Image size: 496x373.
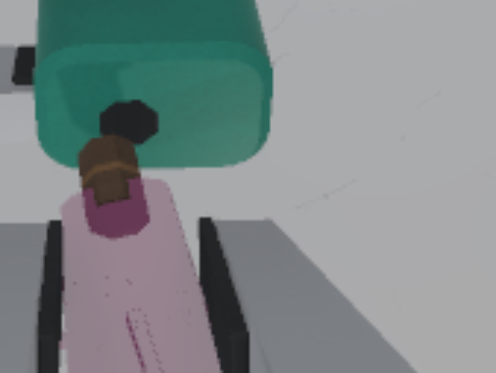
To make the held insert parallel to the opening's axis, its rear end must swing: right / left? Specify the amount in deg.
Left, 6°

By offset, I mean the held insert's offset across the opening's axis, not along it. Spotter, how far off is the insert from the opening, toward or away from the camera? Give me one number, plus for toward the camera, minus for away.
-2.2 mm

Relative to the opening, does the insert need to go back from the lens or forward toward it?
Forward toward the lens, 2.2 mm.

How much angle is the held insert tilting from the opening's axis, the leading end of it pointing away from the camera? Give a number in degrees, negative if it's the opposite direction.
-6

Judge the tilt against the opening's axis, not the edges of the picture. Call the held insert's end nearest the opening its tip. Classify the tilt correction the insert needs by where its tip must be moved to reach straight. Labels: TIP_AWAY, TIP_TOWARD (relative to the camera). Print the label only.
TIP_AWAY

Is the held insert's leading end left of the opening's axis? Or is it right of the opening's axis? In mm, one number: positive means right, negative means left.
-2.8

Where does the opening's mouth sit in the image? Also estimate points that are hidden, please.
(128, 123)

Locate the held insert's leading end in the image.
(106, 154)

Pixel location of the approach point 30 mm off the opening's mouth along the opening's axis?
(140, 326)

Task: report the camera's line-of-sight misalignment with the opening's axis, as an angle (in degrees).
41°

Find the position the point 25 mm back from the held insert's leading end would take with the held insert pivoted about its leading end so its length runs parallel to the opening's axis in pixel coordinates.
(111, 324)
